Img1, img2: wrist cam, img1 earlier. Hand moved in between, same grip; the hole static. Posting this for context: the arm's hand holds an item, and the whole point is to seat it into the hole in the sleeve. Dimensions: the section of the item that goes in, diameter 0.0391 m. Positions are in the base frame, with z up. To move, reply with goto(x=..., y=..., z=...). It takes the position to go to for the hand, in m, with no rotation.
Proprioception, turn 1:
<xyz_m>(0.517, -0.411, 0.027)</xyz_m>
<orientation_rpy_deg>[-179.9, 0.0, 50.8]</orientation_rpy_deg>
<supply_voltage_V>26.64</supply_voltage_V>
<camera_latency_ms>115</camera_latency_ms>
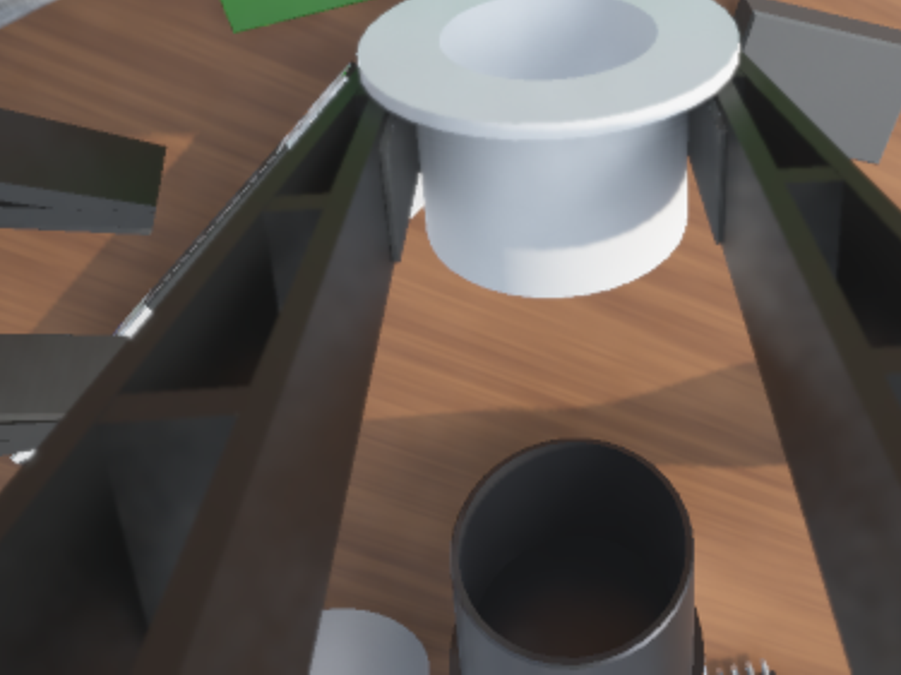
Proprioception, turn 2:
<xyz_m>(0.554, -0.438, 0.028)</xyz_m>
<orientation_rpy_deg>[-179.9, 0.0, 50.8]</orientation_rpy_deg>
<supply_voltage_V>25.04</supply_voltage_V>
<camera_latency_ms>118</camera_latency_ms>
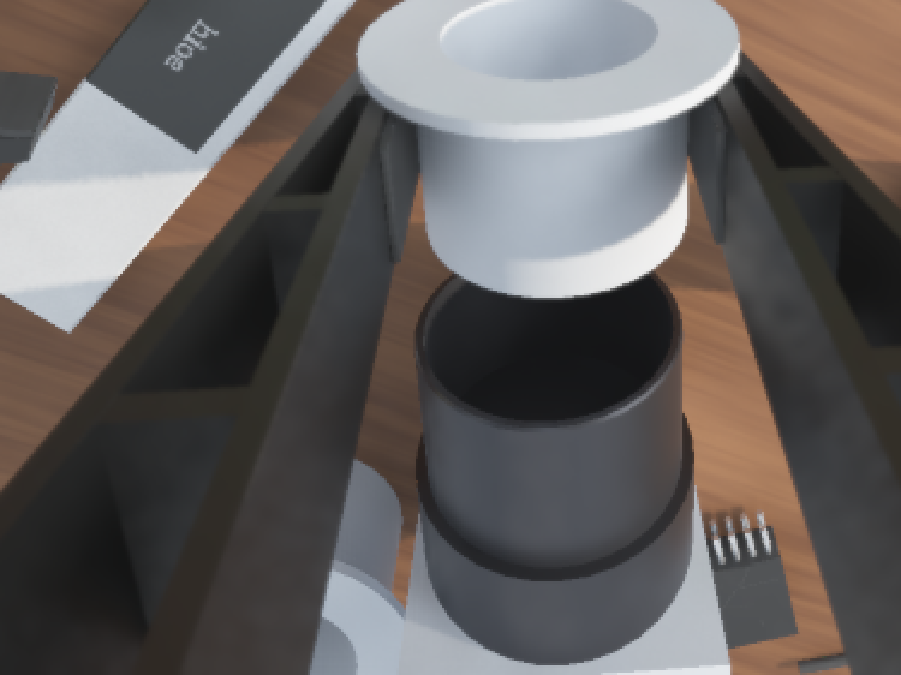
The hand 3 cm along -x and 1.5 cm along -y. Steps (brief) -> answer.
Now at (0.554, -0.438, 0.028)
Move by (-0.030, -0.015, 0.000)
x: 0.554 - 0.030 = 0.524
y: -0.438 - 0.015 = -0.453
z: 0.028 + 0.000 = 0.028
Final answer: goto(x=0.524, y=-0.453, z=0.028)

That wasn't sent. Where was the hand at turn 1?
(0.517, -0.411, 0.027)
